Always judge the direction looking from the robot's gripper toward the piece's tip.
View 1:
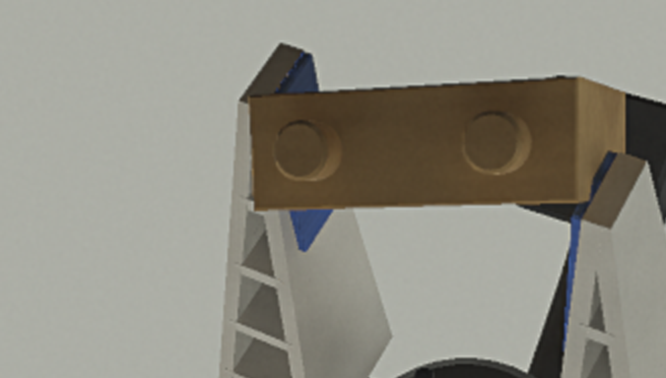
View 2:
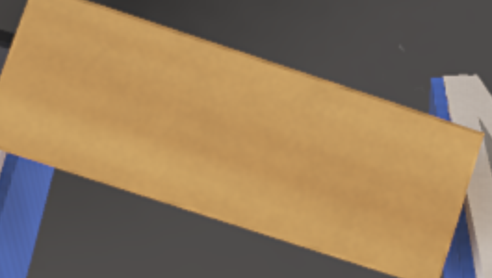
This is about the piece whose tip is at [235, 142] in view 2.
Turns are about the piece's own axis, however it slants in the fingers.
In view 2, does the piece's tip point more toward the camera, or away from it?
Away

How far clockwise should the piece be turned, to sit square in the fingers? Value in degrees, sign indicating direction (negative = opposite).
-20
